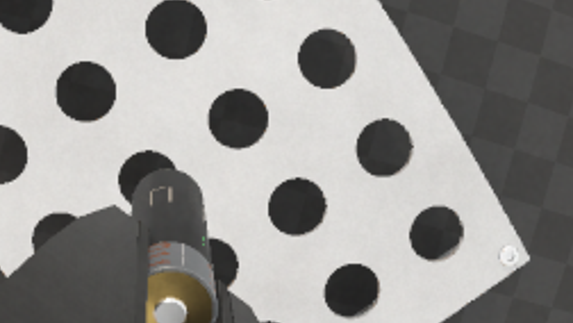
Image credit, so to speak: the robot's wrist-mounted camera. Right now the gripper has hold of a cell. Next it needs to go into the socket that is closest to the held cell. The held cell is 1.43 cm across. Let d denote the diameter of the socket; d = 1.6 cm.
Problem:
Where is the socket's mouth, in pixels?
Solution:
(148, 180)

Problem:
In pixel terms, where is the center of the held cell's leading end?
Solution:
(167, 202)

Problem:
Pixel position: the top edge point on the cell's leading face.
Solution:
(168, 168)

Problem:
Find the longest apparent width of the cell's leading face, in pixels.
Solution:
71 px

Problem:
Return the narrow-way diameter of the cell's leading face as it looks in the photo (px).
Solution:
67 px

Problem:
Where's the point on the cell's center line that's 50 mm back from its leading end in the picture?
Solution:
(170, 311)

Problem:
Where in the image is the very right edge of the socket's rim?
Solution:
(179, 180)

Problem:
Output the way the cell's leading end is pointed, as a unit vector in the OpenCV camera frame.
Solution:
[0.00, -0.39, 0.92]

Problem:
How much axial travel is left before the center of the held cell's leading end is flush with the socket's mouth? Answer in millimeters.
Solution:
Hard to tell when looking along the axis: roughly 36 to 60 mm. A look from the side would settle it.

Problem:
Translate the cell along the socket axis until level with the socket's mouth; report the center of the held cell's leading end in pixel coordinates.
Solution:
(162, 164)

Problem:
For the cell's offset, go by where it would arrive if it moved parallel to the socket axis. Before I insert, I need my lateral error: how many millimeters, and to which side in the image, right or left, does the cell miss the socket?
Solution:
4 mm, right

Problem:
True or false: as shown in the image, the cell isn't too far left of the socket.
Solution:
True

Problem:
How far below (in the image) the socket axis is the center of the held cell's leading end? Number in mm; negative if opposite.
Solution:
-4

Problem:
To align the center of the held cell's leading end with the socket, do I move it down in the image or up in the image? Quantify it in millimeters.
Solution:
down, 4 mm

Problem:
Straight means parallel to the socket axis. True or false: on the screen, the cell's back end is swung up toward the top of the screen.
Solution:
False

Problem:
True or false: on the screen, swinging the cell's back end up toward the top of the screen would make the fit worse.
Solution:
False
